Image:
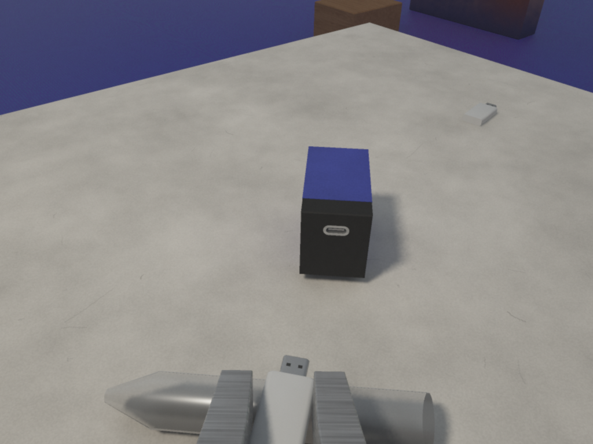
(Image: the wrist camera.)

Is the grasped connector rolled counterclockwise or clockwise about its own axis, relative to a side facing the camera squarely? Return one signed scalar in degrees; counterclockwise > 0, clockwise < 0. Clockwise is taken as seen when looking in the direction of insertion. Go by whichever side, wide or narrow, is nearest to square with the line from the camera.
7
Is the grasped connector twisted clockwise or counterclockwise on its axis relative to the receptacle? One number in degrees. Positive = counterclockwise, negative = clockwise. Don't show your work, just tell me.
-1
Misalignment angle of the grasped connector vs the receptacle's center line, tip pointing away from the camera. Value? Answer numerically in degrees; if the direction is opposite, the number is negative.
-5
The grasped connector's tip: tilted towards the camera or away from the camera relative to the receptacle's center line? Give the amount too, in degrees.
Towards, 5 deg
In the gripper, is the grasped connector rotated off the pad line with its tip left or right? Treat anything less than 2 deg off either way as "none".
Right
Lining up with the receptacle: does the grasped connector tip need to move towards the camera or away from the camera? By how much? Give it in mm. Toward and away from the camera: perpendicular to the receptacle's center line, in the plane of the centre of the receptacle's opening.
Away, 1.8 mm
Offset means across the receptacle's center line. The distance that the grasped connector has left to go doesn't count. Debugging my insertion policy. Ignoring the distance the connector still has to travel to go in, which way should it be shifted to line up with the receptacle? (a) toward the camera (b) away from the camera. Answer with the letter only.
b
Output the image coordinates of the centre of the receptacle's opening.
(336,230)
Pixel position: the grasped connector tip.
(296,358)
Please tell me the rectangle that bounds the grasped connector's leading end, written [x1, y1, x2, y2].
[283, 354, 309, 362]
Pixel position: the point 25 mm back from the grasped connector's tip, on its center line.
(278,436)
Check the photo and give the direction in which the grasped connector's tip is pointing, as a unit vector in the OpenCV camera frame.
[0.20, -0.66, 0.72]
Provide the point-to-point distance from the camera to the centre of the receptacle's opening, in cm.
21.3 cm
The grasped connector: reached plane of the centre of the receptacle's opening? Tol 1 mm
No
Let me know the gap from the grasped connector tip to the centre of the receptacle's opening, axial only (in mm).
68.2 mm
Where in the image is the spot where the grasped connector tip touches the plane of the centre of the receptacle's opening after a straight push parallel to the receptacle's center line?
(309,225)
